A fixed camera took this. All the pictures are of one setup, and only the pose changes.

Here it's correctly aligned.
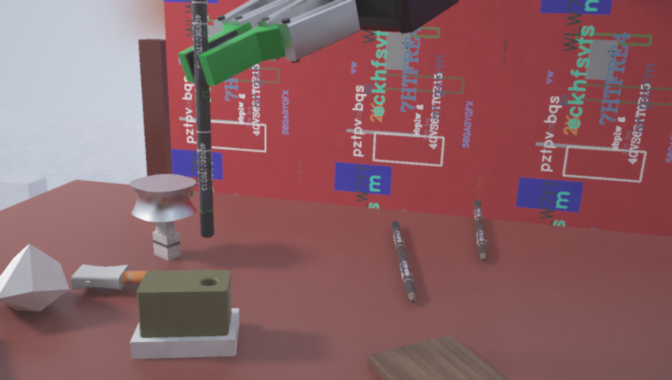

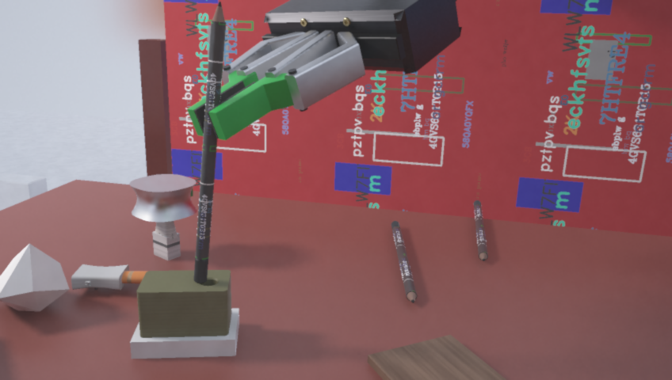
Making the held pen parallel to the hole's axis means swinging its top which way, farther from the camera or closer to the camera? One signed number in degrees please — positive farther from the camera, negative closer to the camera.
2
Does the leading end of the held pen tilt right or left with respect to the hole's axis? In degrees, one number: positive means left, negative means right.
6
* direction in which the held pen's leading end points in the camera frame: [-0.13, 0.95, 0.30]
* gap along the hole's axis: 0 mm

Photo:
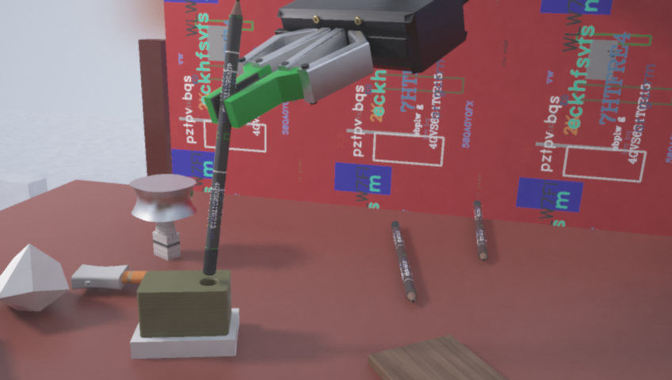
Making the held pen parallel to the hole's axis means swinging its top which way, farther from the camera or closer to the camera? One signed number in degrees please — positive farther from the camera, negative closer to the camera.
-7
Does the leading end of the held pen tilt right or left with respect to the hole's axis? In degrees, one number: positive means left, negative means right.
8
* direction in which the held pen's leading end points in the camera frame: [-0.13, 0.98, 0.15]
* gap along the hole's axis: 5 mm

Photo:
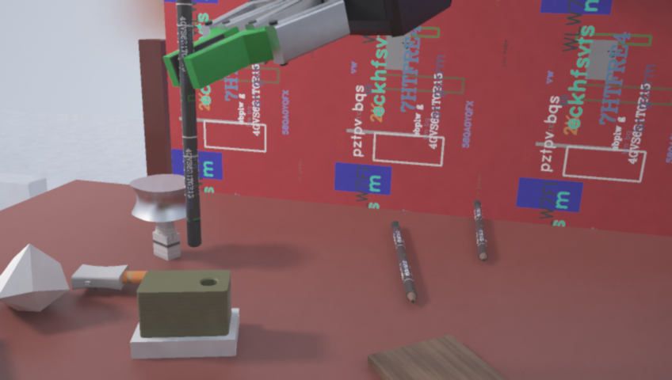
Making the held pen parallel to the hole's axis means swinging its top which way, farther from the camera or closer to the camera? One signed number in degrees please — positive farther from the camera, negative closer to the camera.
-2
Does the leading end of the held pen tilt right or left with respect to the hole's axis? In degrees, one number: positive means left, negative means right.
0
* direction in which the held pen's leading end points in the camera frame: [-0.02, 0.97, 0.25]
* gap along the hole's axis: 26 mm

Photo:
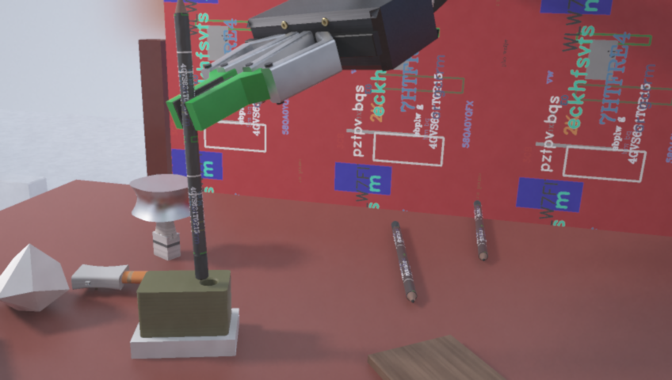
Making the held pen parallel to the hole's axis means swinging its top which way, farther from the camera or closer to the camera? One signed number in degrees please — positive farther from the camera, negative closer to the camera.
-5
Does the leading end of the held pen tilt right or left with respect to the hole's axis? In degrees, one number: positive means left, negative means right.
-2
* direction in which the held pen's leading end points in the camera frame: [0.02, 0.98, 0.22]
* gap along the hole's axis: 3 mm

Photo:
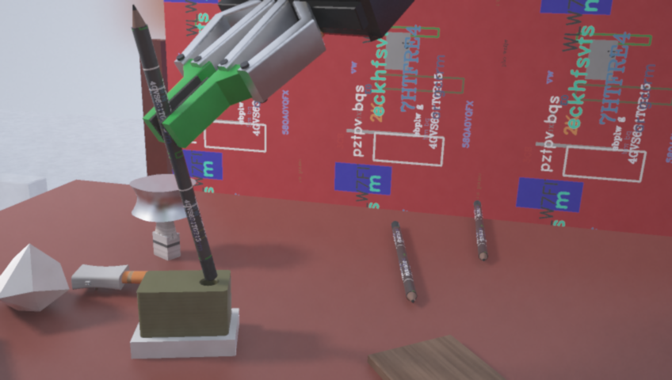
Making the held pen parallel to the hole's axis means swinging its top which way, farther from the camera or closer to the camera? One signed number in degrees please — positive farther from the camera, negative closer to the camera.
9
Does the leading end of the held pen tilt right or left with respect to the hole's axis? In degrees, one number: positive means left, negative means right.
-11
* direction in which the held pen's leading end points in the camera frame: [0.13, 0.87, 0.47]
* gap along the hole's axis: 2 mm
